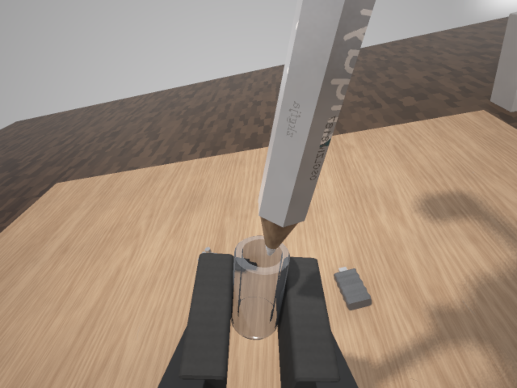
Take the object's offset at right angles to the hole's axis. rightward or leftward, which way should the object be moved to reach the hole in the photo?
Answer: leftward

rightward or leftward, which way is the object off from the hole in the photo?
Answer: rightward

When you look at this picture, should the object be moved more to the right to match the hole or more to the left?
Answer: left

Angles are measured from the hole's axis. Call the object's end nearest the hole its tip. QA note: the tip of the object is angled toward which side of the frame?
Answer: Left

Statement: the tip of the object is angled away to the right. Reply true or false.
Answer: false

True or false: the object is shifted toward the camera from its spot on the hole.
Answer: True

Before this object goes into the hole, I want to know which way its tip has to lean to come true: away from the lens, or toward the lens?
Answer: Toward the lens

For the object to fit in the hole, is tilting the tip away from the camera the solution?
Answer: No

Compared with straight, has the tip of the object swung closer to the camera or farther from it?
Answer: farther
